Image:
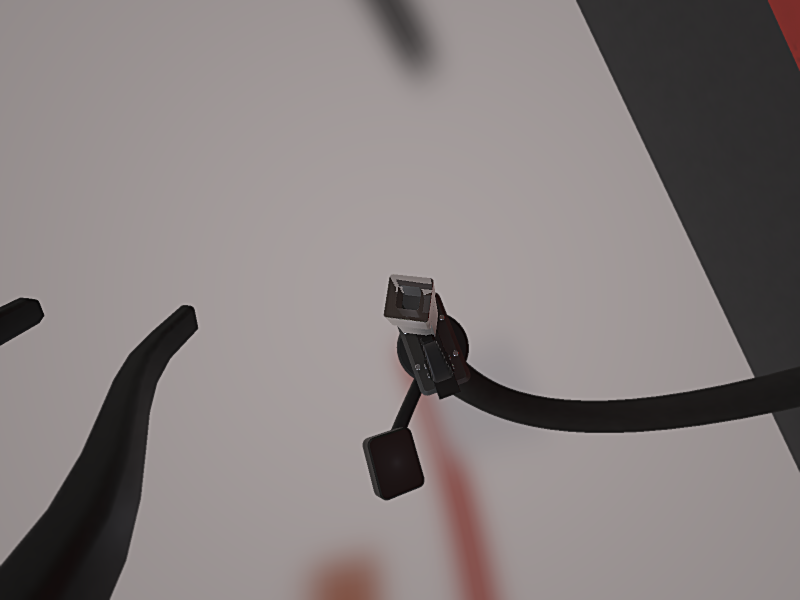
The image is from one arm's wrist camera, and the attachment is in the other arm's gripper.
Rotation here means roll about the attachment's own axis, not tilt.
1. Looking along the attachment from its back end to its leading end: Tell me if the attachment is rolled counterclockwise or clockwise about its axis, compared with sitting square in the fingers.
counterclockwise

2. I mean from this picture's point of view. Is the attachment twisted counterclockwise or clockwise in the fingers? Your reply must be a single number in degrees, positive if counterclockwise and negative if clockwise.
-28

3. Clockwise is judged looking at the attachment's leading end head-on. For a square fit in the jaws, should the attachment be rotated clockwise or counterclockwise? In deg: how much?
counterclockwise, 28°

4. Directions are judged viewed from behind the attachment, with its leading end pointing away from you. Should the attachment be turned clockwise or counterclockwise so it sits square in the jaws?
clockwise
